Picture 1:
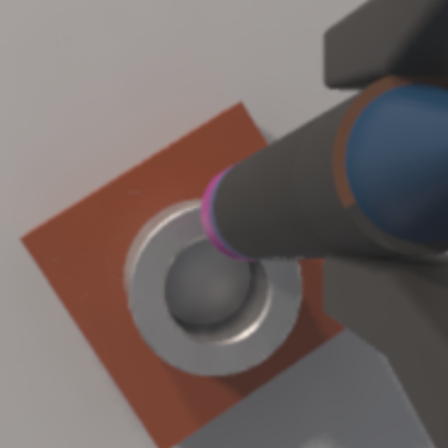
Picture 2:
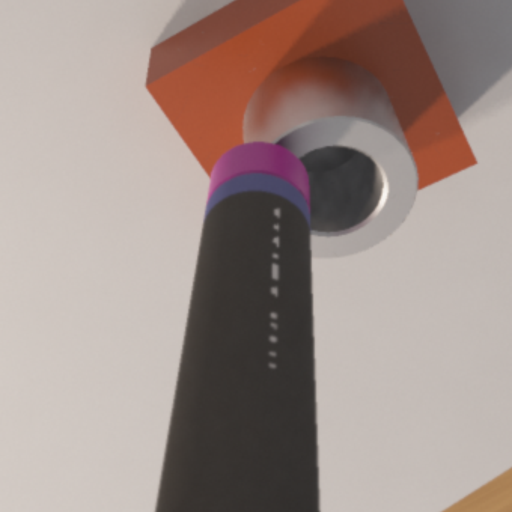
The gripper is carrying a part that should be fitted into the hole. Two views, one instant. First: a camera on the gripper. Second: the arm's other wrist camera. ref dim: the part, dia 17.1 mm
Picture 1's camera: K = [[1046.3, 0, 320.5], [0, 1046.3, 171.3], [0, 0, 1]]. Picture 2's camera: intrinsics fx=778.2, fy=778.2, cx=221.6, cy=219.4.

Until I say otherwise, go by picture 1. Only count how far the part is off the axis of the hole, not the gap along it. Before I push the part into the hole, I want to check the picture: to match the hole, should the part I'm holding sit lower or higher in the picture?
lower

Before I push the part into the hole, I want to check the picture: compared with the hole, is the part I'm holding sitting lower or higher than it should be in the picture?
higher

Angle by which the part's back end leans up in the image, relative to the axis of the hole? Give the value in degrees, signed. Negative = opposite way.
+5

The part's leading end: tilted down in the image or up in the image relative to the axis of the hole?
down

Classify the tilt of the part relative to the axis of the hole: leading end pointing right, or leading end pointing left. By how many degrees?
1° left

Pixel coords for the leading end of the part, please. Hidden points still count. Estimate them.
x=248, y=212

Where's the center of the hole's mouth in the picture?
x=217, y=289

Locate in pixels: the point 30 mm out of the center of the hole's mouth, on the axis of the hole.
x=241, y=310

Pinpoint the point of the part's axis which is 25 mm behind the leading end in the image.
x=276, y=204

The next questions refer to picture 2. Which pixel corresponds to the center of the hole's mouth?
x=332, y=193

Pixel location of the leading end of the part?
x=259, y=182

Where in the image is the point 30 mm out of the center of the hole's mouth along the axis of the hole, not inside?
x=357, y=302

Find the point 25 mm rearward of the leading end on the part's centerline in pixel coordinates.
x=253, y=270

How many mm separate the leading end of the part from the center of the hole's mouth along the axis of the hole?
4.6 mm

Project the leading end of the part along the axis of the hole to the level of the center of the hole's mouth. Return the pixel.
x=258, y=168

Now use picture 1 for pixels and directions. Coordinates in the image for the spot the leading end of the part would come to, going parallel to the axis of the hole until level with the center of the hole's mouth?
x=244, y=211
